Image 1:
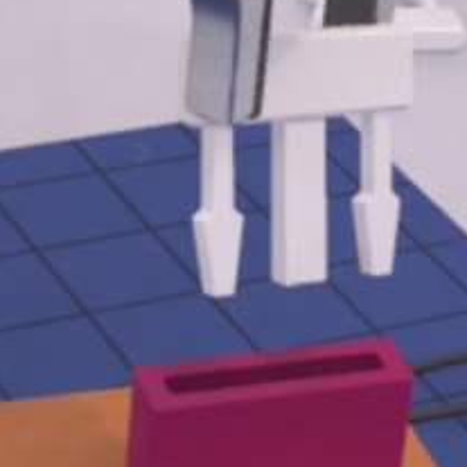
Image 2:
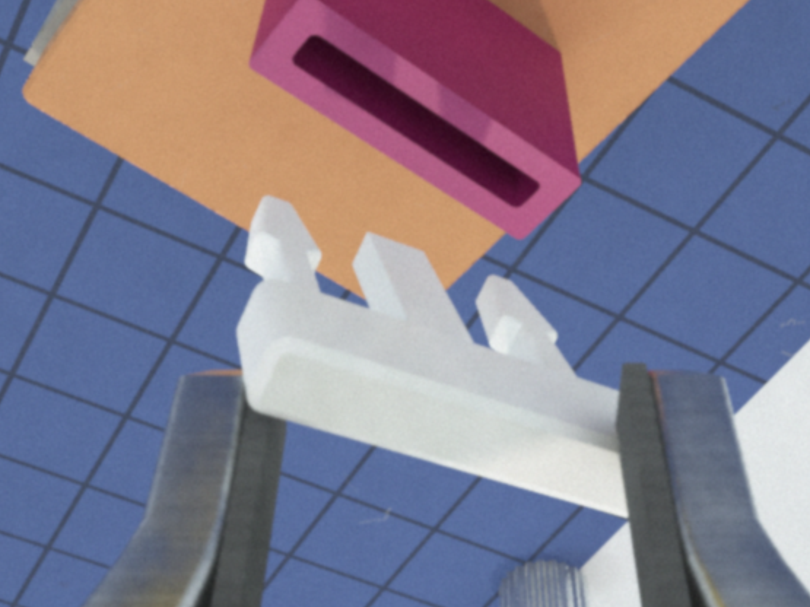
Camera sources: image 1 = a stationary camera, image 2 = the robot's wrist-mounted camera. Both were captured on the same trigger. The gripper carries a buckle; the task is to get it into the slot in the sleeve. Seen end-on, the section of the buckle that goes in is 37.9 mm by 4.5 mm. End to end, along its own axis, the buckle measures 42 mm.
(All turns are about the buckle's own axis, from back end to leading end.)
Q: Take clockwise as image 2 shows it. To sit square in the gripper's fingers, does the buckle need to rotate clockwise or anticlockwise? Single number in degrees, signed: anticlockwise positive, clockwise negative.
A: 26
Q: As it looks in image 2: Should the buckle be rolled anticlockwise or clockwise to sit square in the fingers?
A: Anticlockwise
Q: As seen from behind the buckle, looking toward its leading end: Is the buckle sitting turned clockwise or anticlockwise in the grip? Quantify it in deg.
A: 26° clockwise
